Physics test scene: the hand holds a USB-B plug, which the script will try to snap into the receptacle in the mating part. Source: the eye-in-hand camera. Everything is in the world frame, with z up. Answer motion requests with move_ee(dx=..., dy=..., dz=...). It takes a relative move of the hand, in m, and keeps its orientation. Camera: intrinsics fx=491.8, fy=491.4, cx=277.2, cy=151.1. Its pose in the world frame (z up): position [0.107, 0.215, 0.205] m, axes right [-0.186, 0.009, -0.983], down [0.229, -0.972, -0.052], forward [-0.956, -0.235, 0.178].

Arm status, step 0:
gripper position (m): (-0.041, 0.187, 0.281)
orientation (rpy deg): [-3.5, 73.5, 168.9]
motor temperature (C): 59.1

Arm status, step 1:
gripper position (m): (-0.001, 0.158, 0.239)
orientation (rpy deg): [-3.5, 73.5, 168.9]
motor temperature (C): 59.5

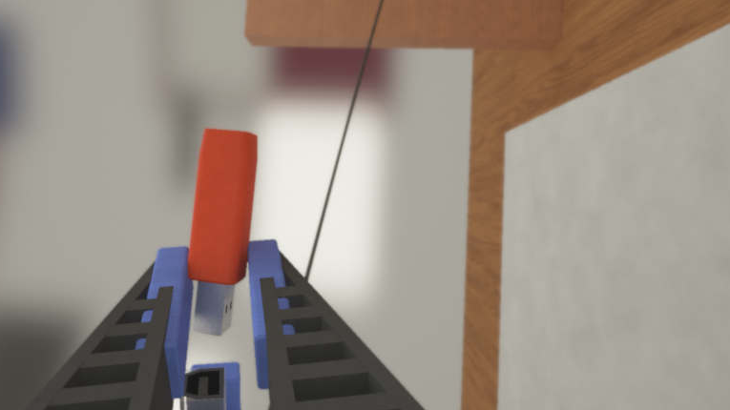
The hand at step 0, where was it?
(-0.041, 0.187, 0.281)
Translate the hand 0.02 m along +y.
move_ee(dx=0.000, dy=0.020, dz=0.000)
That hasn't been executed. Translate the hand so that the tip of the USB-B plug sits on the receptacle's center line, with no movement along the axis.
move_ee(dx=0.001, dy=0.000, dz=0.002)
